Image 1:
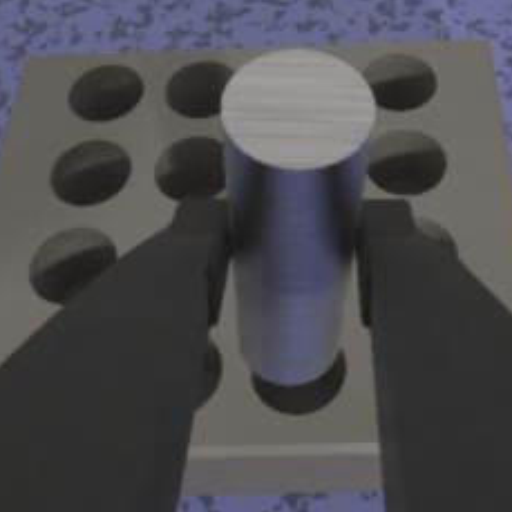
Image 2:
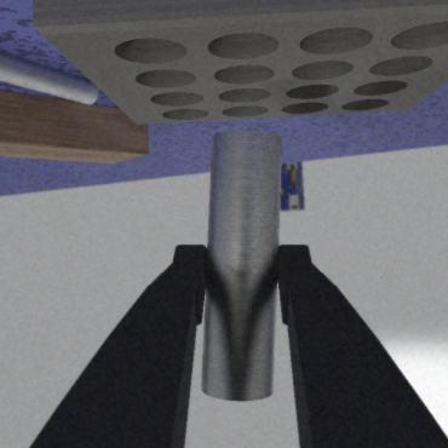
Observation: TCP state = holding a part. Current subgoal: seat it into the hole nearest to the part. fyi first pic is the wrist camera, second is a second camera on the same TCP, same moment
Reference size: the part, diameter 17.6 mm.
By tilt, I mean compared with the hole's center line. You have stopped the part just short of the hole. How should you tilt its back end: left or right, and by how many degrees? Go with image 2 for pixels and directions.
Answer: Right, 5°
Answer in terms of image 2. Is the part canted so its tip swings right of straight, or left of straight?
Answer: Right
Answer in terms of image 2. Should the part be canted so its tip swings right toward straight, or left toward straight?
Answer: Left
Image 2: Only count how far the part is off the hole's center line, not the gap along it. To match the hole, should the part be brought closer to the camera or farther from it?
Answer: Farther
